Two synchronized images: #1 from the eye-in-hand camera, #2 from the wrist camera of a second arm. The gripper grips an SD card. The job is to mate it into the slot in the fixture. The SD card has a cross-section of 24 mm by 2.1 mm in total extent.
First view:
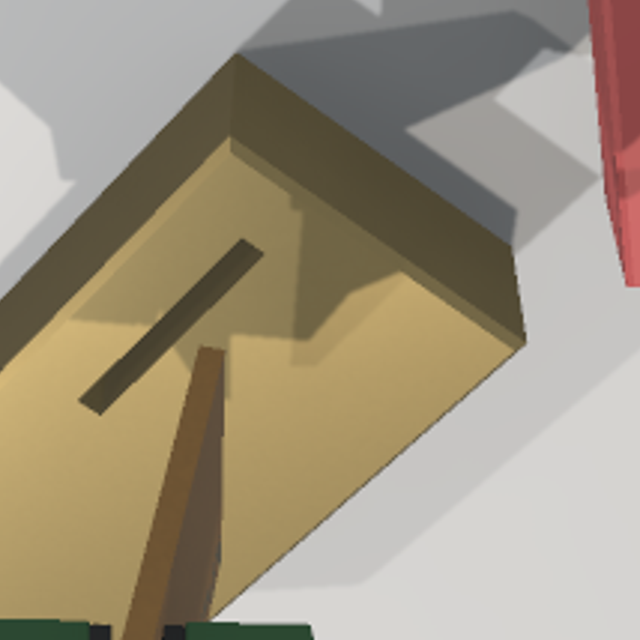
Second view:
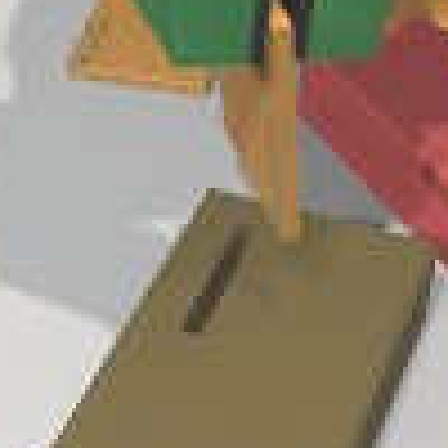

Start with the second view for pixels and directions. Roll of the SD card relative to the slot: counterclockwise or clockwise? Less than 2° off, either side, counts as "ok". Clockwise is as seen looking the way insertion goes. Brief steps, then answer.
Across its leading end, its midline runs from (252, 183) to (267, 179)
Matched to the slot, that would run from (252, 179) to (267, 182)
So it's rolled about 37° counterclockwise
So: Counterclockwise

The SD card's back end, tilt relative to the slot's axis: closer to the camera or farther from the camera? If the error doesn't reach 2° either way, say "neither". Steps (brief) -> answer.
If it were straight, the SD card would be seen about 55° from end-on
It's seen about 49° from end-on
Its back end leans 55 - 49 = 6° closer to the camera, so its leading end points farther from the camera
So: Closer

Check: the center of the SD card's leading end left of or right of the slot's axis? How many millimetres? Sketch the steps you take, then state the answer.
Leading end at (260, 181), slot at (220, 277)
Gap along the axis ≈ 14.7 mm
Pushed straight in, it lands at (252, 272)
Its miss has a component of 32.1 px right
Scale that way ≈ 7.51 px/mm
Offset = 32.1 / 7.51 = 4.3 mm
So: Right, 4.3 mm

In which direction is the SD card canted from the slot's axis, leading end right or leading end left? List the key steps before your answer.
Leading end at (260, 181)
10 mm back along its center line: (256, 119)
If it were straight, that would be at (265, 114)
The difference has a component of 8.3 px left
At about 8.11 px/mm, that's 8.3 / 8.11 = 1.0 mm
Its back end leans asin(1.0 / 10) = 6° that way, so its leading end points right
So: Right

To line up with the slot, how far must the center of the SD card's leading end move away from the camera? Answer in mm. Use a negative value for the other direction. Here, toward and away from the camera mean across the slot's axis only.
-1.5

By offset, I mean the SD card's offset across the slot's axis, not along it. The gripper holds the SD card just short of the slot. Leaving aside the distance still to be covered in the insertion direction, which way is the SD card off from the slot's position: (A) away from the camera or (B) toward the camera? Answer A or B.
A
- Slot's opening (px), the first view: (169, 329)
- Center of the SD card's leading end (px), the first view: (211, 454)
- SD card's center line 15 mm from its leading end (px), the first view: (174, 606)
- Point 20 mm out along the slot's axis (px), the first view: (151, 497)
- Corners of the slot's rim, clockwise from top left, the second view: (239, 223), (258, 227), (199, 335), (179, 330)
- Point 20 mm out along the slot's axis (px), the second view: (228, 151)
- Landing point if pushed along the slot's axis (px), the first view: (219, 333)

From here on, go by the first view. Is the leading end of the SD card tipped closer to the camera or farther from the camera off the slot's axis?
Closer

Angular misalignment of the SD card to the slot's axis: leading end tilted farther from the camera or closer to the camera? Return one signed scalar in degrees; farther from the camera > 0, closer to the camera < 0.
-4
